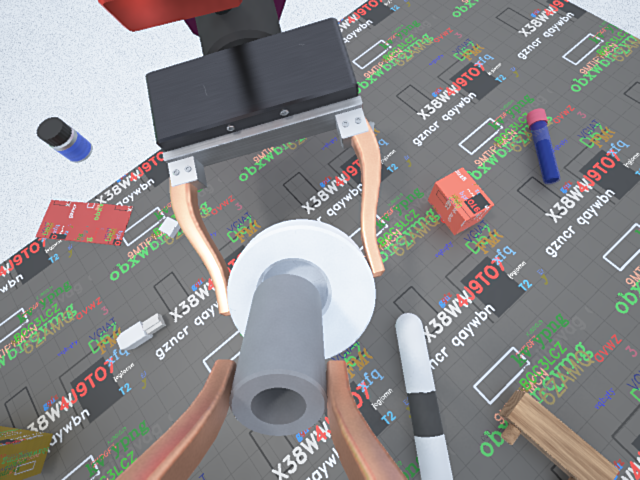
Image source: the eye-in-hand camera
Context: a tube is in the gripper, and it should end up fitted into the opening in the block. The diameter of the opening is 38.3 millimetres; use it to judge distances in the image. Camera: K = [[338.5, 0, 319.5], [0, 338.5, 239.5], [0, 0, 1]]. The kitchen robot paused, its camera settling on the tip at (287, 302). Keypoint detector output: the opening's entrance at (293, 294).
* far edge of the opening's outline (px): (289, 324)
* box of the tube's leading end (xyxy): [252, 274, 320, 329]
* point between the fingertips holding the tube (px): (281, 372)
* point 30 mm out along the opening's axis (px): (290, 319)
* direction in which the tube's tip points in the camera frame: [-0.04, -0.45, 0.89]
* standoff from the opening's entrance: 8.8 mm
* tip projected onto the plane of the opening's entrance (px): (288, 296)
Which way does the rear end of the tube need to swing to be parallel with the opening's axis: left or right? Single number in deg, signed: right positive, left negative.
-3
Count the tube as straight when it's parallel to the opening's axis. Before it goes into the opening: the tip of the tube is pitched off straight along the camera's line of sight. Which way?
Toward the lens
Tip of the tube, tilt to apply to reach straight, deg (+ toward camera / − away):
-12°
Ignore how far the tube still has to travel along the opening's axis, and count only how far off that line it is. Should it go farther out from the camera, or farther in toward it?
Farther in toward the camera, 1.8 mm.
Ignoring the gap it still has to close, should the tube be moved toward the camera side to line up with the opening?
Yes
